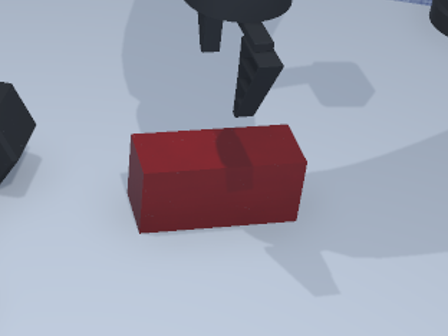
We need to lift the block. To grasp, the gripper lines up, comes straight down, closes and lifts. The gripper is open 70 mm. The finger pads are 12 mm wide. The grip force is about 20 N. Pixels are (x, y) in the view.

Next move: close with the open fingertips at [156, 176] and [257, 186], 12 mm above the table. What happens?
A finger hits the block on the way in.
